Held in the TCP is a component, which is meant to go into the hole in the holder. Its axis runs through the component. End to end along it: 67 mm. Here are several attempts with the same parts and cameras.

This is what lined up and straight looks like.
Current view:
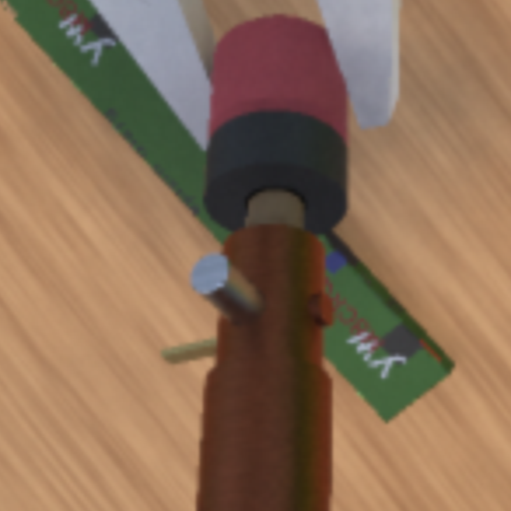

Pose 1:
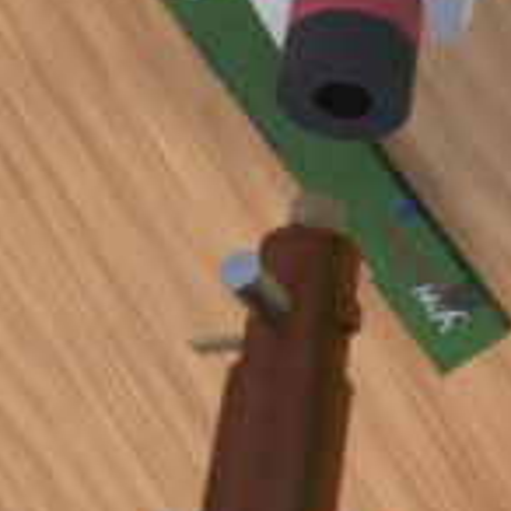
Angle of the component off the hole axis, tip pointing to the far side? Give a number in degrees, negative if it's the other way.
0

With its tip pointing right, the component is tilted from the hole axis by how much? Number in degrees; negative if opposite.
0
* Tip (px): [318, 206]
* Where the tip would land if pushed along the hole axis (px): [334, 103]

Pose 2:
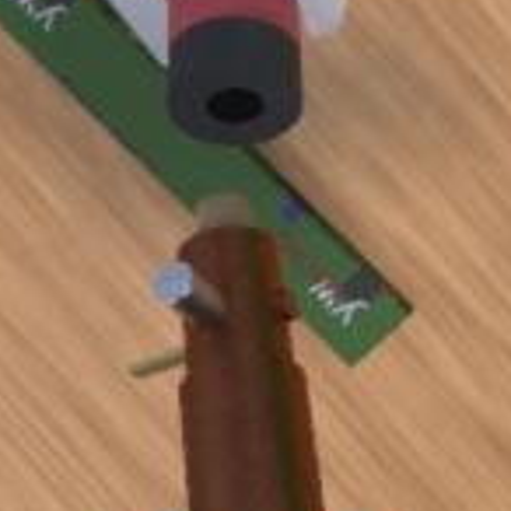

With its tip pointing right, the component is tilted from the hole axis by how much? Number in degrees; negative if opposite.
-5
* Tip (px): [223, 207]
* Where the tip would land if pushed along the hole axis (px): [221, 99]

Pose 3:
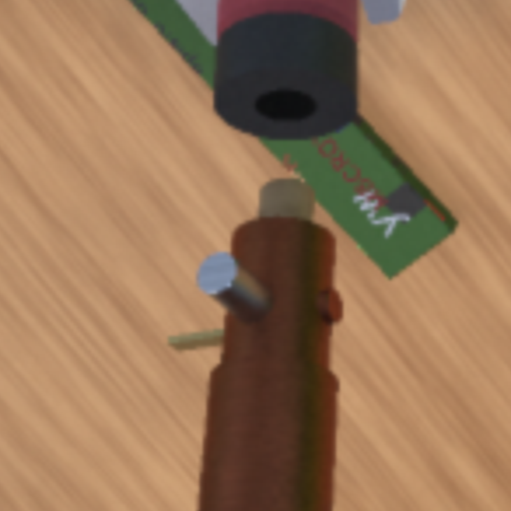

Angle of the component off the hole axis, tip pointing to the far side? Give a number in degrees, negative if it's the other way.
2

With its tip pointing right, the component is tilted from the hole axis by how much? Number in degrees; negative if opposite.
2
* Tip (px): [287, 191]
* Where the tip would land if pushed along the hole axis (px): [289, 115]

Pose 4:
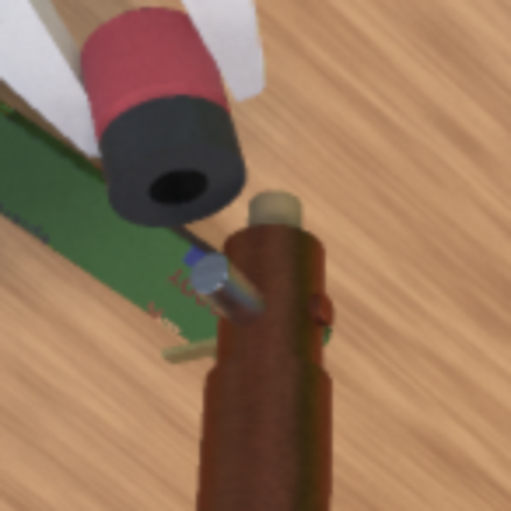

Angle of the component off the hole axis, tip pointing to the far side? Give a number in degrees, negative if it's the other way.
1

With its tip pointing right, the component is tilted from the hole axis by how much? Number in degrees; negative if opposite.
15
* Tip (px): [275, 204]
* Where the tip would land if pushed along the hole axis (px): [261, 154]
